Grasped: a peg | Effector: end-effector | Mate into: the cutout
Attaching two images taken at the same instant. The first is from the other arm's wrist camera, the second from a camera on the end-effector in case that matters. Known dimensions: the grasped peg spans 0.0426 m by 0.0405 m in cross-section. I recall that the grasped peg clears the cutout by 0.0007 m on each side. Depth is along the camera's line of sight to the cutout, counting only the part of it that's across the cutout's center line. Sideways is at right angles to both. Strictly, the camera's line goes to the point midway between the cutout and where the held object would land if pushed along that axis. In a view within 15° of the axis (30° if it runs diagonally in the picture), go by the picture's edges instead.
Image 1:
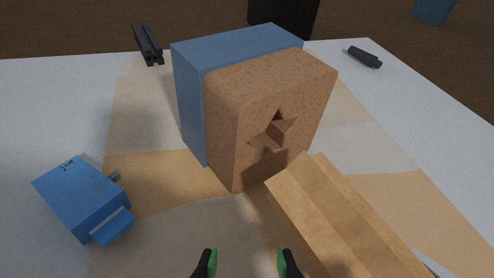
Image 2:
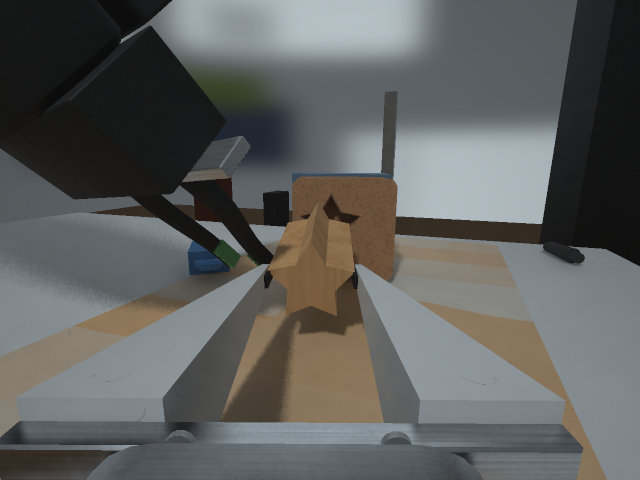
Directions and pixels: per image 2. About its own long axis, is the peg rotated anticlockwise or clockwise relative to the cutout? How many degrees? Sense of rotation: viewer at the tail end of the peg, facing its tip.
0.0°
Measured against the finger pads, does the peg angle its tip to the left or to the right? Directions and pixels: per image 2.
right
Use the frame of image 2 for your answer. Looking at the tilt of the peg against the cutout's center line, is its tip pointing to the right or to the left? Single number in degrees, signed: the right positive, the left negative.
3.1
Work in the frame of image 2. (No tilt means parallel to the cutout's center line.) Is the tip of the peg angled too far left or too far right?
Too far right
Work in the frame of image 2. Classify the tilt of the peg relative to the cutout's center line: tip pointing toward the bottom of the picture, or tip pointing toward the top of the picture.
up
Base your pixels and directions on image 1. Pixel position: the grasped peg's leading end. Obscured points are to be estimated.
[290, 172]
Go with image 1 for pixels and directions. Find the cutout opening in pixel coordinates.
[272, 137]
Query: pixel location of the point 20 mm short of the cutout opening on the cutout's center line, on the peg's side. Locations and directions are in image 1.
[294, 157]
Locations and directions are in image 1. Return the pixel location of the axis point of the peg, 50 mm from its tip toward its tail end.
[354, 252]
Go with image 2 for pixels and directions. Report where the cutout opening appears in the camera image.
[330, 226]
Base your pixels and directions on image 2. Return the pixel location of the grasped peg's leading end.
[318, 232]
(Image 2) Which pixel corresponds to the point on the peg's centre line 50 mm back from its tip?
[314, 261]
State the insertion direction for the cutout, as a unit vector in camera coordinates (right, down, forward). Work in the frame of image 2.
[-0.02, -0.23, 0.97]
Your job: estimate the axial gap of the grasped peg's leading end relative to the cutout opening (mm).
27 mm
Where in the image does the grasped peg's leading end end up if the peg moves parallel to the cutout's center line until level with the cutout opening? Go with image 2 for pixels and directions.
[318, 225]
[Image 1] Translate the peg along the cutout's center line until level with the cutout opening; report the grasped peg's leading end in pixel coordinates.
[261, 143]
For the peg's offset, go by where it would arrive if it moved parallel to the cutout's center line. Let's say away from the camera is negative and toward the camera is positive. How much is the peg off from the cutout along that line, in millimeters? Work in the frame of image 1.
+6 mm
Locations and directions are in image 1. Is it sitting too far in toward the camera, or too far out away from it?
Too far in toward the camera
